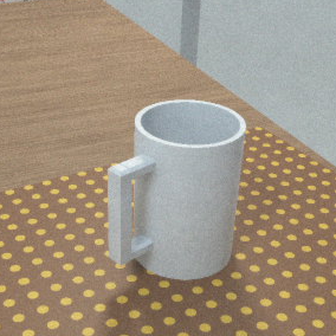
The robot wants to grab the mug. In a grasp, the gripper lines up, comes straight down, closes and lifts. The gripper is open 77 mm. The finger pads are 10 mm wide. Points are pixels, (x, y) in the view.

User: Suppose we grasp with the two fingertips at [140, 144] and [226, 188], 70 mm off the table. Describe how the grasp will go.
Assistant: It's held firmly, and lifts cleanly.
